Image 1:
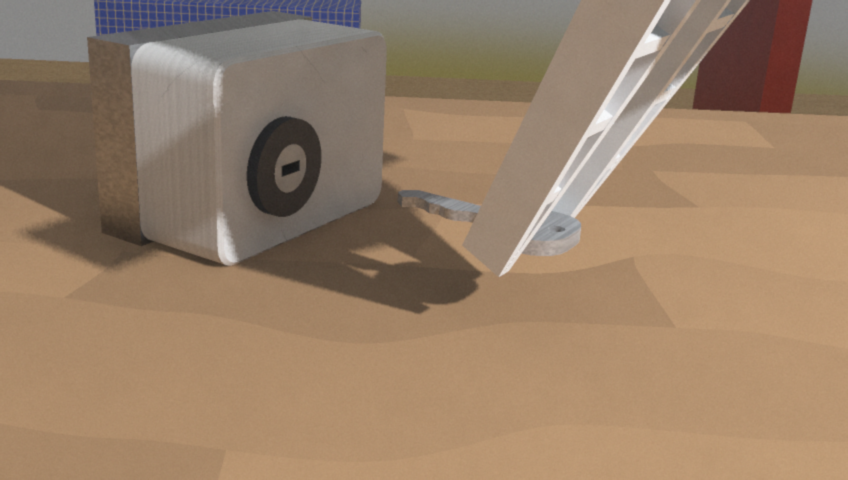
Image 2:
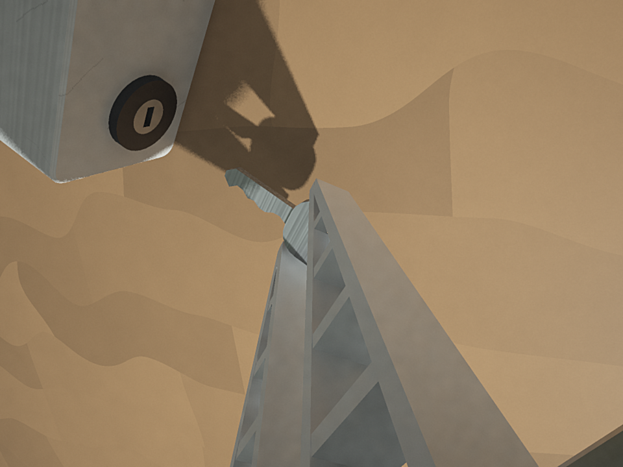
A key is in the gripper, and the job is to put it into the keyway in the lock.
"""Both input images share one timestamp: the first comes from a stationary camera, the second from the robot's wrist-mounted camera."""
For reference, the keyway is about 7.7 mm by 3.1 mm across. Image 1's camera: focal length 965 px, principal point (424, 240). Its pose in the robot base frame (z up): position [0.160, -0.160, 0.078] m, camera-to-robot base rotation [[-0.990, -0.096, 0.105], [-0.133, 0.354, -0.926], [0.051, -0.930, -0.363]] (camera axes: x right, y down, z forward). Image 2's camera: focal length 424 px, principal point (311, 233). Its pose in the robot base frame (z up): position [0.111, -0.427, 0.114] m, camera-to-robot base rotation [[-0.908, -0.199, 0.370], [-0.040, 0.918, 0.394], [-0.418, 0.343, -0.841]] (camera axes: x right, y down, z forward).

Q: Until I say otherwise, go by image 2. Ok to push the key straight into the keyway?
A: Yes. It's lined up and straight, so slide it straight in.
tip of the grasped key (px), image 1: (400, 195)
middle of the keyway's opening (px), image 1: (290, 168)
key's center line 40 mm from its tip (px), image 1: (542, 232)
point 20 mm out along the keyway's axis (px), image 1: (350, 183)
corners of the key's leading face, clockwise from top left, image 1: (398, 191), (402, 189), (402, 199), (397, 201)
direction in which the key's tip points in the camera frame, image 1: [-0.84, -0.24, 0.49]
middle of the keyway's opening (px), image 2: (148, 117)
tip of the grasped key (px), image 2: (227, 172)
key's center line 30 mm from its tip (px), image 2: (300, 223)
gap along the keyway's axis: 35.6 mm
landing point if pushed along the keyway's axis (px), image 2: (148, 116)
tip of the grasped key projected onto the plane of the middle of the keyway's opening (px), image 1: (290, 167)
